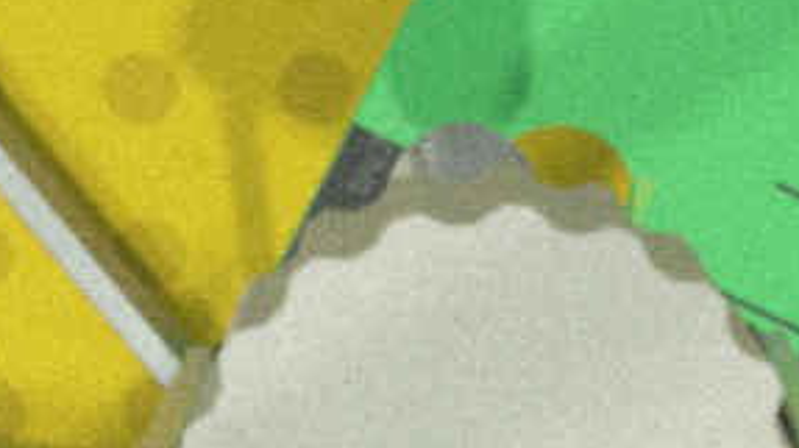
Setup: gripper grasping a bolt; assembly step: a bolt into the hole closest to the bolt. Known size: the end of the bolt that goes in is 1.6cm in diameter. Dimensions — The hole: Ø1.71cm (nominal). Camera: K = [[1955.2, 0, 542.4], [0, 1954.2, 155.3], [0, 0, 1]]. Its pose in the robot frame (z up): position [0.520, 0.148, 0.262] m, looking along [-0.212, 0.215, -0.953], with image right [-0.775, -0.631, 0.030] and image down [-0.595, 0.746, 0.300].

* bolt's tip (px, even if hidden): [462, 193]
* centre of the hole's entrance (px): [558, 198]
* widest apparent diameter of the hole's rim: 152 px
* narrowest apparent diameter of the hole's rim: 143 px
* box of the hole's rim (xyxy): [482, 125, 633, 269]
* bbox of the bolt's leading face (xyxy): [394, 126, 529, 259]
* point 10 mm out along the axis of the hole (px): [561, 228]
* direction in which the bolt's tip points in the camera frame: [-0.06, -0.20, 0.98]
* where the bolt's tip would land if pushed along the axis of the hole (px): [463, 163]
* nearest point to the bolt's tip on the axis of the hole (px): [561, 230]
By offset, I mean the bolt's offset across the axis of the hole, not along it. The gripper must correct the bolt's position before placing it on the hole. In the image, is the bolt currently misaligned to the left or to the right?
To the left
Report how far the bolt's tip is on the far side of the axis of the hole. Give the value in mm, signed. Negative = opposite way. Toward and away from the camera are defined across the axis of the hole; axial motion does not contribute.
-4.7
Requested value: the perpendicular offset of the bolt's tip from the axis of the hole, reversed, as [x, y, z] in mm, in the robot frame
[-10.9, -3.4, 0.0]
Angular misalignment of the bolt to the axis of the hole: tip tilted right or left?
left
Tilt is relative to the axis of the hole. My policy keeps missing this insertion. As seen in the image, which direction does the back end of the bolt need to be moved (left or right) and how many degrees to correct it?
Left, 2 degrees
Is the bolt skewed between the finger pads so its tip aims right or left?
left
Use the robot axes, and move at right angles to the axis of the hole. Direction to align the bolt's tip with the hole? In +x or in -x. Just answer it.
-x
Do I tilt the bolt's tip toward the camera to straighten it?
Yes.
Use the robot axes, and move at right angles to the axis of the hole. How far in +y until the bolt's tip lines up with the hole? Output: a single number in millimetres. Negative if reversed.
-3.4
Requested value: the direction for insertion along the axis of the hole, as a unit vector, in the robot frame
[0.00, 0.00, -1.00]
